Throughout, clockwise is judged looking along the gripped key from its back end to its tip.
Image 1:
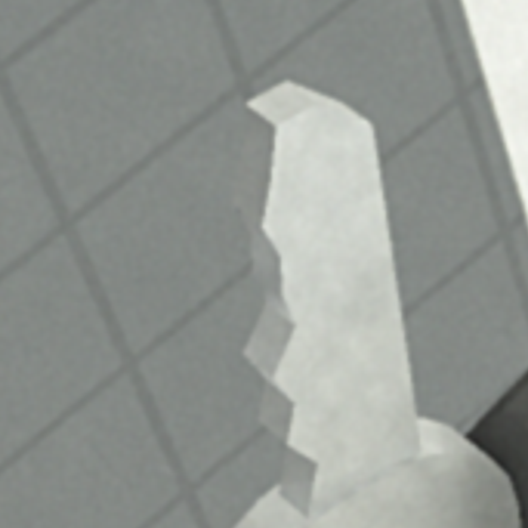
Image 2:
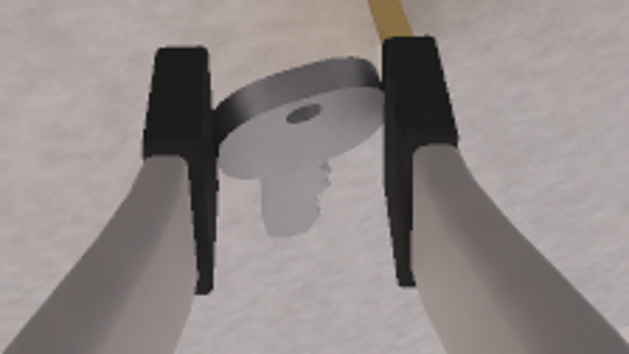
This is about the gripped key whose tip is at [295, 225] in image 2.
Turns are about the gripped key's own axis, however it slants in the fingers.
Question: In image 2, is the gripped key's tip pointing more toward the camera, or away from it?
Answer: away
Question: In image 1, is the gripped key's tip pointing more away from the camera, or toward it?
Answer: toward
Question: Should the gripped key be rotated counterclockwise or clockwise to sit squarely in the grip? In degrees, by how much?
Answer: clockwise, 16°
